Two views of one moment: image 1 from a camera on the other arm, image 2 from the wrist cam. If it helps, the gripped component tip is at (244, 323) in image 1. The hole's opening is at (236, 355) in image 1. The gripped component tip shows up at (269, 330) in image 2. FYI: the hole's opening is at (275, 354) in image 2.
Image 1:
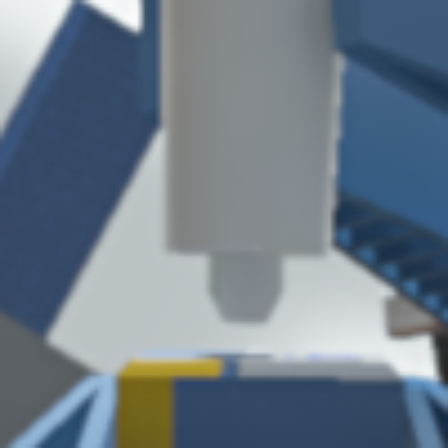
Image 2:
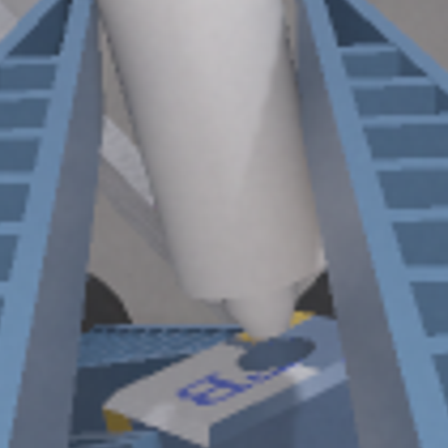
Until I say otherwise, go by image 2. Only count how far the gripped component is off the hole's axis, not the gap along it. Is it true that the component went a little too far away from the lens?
No
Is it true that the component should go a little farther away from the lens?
Yes
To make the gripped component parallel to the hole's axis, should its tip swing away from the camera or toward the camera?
toward
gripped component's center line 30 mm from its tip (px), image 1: (252, 33)
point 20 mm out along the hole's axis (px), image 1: (238, 160)
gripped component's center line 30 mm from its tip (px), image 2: (206, 69)
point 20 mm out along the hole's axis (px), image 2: (233, 181)
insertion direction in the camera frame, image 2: [0.24, 0.97, 0.07]
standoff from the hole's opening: 3.3 mm
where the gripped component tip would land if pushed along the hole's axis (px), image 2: (276, 358)
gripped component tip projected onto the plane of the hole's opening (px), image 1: (244, 355)
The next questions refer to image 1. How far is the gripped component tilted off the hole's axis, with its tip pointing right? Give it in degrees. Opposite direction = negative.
-1
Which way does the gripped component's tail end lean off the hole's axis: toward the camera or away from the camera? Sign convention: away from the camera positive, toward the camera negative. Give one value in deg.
2
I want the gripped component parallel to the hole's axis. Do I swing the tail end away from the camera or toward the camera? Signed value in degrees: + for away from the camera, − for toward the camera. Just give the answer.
-2
